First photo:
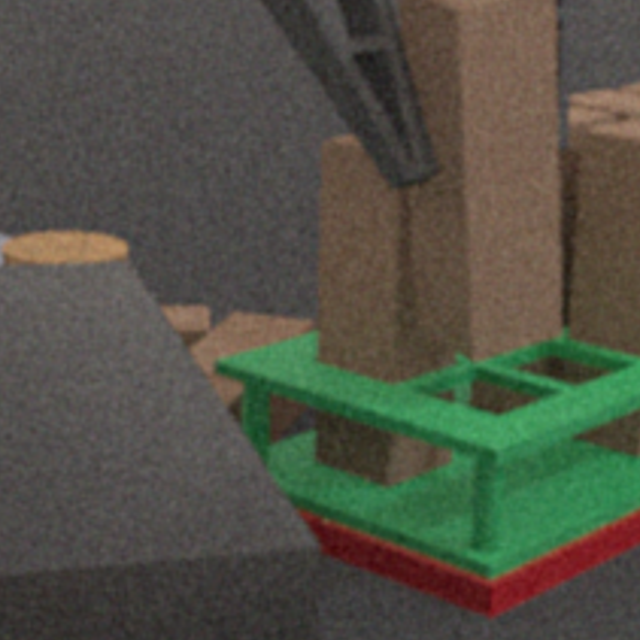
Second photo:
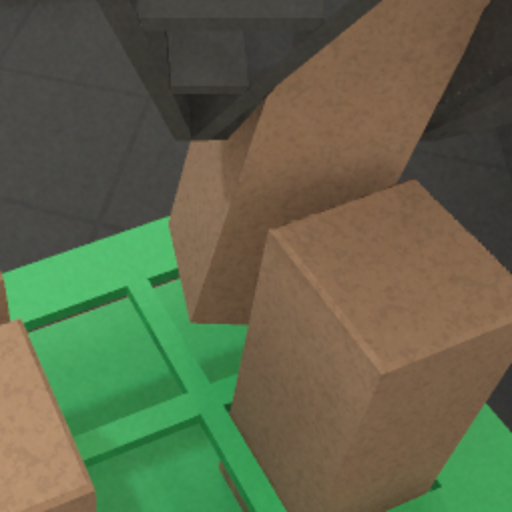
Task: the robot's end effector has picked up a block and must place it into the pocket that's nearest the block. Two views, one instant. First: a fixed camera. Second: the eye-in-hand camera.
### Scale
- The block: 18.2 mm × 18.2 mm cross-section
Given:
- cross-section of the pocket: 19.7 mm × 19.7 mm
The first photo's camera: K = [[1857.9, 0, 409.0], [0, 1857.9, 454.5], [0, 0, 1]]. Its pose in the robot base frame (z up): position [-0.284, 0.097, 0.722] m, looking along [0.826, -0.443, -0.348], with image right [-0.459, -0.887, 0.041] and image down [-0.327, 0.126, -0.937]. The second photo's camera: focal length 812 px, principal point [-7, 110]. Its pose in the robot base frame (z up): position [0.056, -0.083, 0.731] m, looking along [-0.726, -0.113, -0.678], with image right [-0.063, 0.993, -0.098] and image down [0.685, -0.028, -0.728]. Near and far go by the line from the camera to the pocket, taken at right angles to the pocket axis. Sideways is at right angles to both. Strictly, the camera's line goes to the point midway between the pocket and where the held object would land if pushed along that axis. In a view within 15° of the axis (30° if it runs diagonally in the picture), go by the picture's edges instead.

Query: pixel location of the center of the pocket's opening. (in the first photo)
[487, 390]
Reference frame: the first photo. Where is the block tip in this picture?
[489, 333]
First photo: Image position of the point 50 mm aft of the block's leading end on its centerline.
[478, 51]
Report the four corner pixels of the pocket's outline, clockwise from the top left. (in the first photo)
[408, 389], [477, 366], [565, 391], [497, 417]
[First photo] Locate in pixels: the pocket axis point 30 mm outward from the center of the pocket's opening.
[496, 223]
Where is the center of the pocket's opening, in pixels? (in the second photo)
[234, 306]
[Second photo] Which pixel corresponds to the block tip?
[239, 274]
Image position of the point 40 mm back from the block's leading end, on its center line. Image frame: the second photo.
[324, 51]
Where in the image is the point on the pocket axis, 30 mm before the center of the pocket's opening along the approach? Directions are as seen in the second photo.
[258, 177]
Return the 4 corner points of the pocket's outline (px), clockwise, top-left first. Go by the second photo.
[147, 278], [255, 239], [329, 337], [210, 383]
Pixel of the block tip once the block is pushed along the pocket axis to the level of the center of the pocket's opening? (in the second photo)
[232, 313]
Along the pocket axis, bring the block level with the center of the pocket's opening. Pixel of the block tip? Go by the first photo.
[485, 388]
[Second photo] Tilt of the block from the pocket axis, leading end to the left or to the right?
left
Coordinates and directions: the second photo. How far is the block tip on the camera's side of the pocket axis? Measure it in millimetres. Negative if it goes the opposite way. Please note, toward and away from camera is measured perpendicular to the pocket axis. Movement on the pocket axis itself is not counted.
1.2
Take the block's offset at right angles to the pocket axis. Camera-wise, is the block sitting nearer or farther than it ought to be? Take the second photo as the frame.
nearer
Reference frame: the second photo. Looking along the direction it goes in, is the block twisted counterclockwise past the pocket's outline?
No.
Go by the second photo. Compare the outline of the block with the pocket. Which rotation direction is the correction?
Counterclockwise
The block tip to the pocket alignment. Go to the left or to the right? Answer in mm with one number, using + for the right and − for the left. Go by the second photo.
0.1
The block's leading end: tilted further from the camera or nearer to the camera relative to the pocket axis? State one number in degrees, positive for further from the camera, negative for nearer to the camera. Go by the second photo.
-6
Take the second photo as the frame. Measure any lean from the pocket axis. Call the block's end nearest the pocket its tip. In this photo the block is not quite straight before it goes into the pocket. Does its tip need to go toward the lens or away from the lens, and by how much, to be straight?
Away from the lens, 6°
